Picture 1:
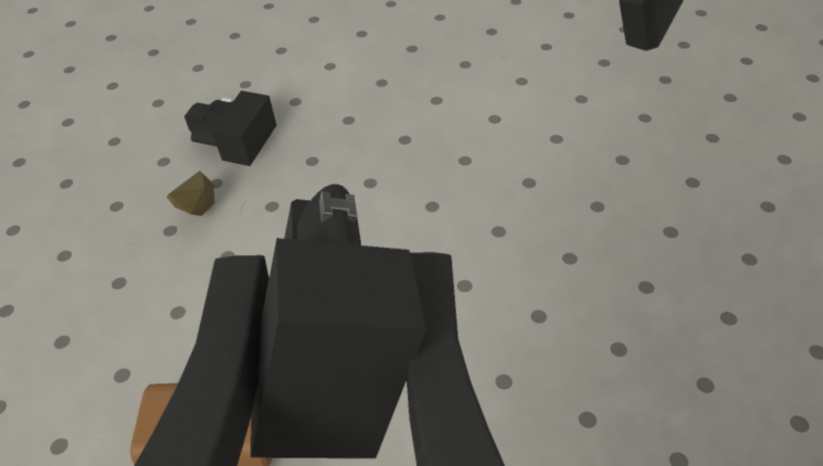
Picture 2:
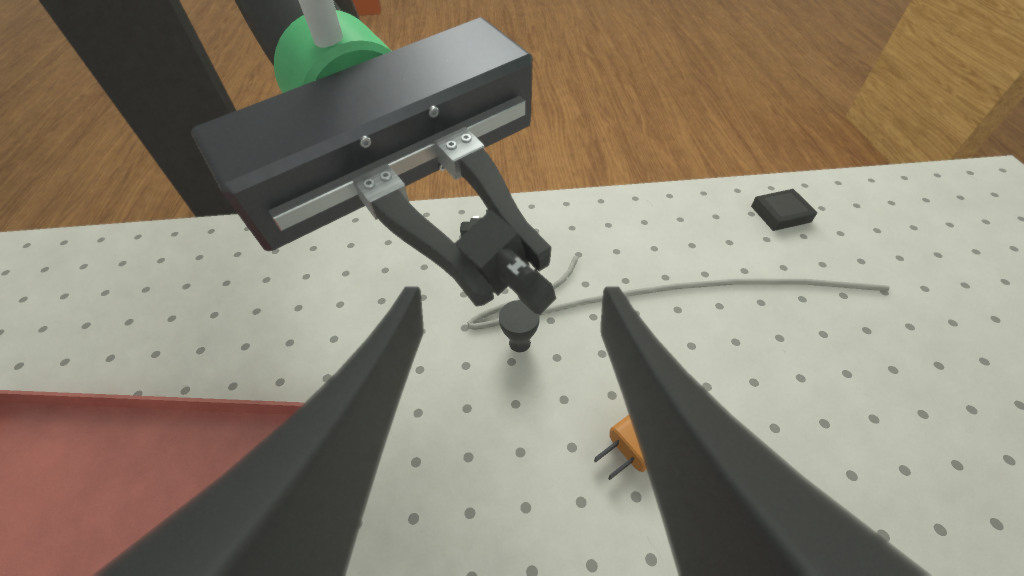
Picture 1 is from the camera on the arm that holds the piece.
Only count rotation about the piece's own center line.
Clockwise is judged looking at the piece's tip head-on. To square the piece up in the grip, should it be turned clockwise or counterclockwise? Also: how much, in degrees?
Clockwise, 15°
